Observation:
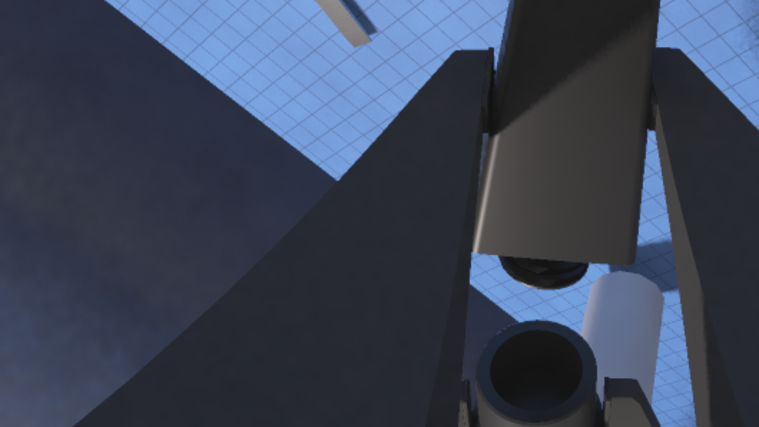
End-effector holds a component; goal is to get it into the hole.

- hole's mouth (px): [536, 368]

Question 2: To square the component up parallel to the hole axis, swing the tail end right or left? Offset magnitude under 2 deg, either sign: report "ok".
left

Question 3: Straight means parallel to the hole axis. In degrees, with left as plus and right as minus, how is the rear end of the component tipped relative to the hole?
-7°
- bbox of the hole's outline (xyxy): [490, 330, 582, 410]

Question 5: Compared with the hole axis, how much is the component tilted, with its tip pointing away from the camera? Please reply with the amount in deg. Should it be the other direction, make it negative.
-5

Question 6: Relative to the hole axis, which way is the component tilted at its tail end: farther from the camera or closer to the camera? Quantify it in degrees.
farther, 5 deg
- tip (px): [544, 259]
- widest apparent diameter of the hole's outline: 93 px
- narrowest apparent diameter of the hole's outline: 80 px
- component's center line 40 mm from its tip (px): [574, 53]
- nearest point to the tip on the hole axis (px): [534, 285]
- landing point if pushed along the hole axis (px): [545, 341]

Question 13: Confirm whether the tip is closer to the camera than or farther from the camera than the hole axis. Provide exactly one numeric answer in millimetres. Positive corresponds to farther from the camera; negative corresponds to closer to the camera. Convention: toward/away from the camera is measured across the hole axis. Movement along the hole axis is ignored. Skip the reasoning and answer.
6

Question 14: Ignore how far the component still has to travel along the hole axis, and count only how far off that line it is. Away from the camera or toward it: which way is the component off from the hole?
away
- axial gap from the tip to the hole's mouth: 22 mm
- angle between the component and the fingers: 94 deg
